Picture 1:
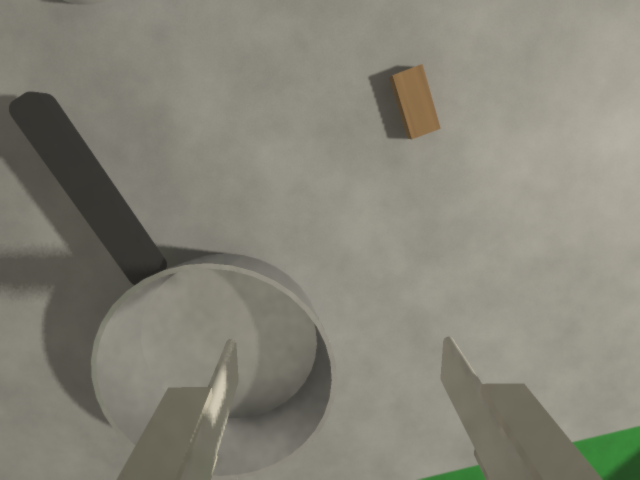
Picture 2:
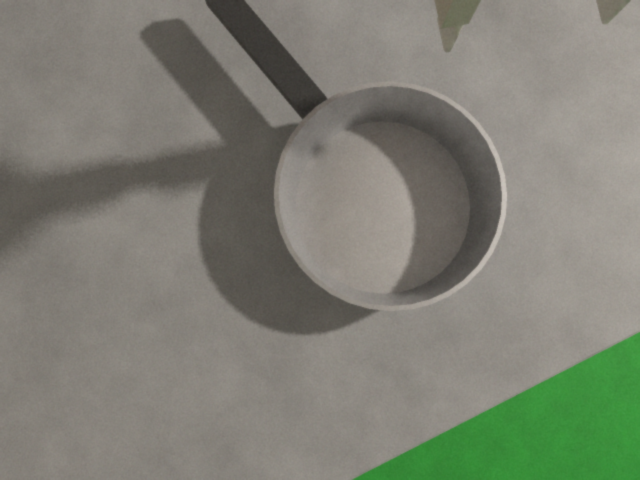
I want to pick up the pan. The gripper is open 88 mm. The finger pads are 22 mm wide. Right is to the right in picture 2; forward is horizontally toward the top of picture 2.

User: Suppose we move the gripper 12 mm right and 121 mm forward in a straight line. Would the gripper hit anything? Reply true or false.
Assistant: false
